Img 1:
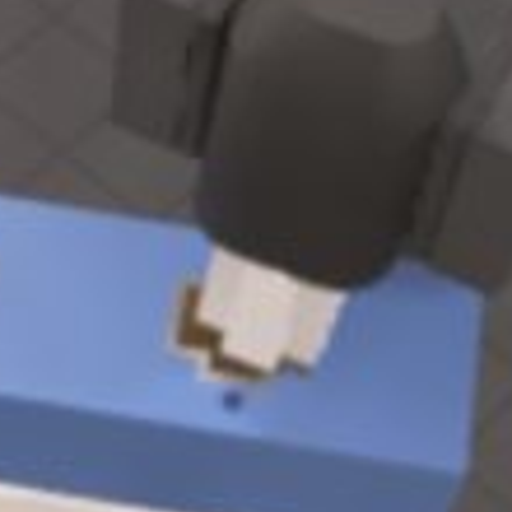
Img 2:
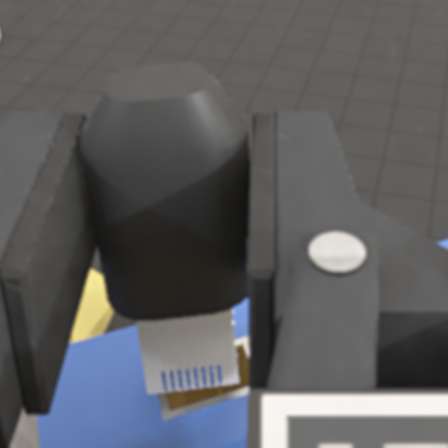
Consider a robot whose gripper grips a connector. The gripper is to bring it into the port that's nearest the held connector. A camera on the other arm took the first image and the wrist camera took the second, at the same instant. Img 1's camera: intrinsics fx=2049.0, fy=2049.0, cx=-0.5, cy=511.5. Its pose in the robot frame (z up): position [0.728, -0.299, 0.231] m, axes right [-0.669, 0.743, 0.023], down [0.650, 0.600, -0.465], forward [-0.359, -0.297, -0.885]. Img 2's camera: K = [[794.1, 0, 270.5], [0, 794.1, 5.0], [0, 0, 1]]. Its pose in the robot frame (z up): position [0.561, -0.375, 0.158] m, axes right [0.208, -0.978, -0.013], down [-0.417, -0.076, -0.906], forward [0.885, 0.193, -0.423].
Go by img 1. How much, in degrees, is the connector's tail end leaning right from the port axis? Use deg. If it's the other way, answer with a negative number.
2

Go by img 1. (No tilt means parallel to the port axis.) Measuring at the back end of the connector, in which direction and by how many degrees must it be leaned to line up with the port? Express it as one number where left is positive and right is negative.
+2°

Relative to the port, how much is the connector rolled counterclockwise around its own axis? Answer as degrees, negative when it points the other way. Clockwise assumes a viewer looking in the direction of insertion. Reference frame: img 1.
-13

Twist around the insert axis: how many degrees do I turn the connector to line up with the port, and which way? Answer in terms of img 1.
13°, counterclockwise

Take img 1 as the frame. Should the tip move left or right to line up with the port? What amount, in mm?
1.9 mm left

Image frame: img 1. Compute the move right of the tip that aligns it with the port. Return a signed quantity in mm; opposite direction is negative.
-1.9

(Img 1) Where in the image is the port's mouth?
(243, 325)

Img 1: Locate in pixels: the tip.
(266, 317)

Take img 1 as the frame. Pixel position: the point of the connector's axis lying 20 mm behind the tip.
(306, 188)

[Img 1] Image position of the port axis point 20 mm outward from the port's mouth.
(273, 198)

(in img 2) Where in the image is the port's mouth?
(207, 376)

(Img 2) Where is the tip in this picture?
(193, 368)

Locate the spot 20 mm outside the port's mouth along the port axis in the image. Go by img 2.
(200, 260)

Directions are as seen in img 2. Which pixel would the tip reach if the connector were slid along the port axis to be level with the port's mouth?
(194, 379)

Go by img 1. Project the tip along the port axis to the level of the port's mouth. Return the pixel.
(263, 329)

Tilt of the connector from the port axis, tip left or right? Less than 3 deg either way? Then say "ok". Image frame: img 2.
ok

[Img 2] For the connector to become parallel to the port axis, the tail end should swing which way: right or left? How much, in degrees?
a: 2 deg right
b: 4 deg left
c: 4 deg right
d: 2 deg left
a
